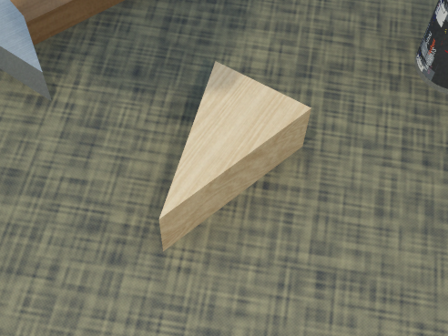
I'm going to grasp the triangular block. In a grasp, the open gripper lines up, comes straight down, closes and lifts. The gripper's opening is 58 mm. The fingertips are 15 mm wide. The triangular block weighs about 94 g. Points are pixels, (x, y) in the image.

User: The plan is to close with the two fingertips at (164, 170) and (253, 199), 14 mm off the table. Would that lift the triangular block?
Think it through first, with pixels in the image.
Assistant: Way in: clear.
The fingers overlap it by 26 mm from their tips.
Width at the pads: 33 mm
Once gripped, the pads press on it about 15° from head-on.
Weight: about 94 g
Center of mass: (229, 144), 29 mm horizontally from the middle of where it's gripped
The pads can hold that.
Answer: Yes.
